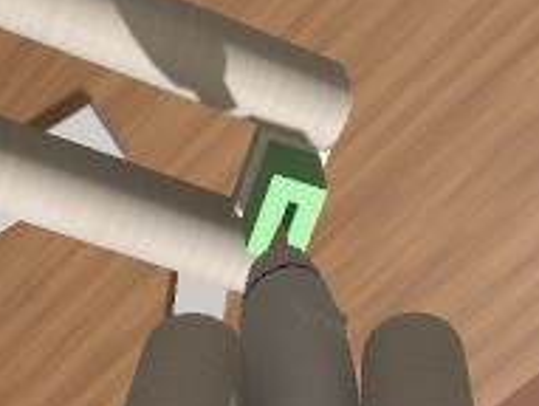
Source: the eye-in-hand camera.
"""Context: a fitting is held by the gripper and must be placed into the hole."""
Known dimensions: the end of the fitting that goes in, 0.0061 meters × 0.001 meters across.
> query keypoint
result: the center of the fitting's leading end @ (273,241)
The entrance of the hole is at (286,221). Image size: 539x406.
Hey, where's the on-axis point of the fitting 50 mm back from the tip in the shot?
(301,400)
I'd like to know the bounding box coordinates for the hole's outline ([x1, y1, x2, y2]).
[274, 201, 298, 240]
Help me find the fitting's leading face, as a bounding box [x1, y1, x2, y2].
[262, 223, 284, 260]
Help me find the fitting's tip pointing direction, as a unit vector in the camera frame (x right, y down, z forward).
[-0.13, -0.46, 0.88]
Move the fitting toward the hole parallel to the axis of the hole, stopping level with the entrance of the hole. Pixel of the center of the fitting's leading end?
(270,216)
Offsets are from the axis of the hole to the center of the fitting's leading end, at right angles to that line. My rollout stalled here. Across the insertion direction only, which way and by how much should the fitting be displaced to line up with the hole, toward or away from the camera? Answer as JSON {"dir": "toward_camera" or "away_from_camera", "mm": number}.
{"dir": "away_from_camera", "mm": 1}
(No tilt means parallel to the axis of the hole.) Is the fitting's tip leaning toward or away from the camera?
It's leaning away from the camera.
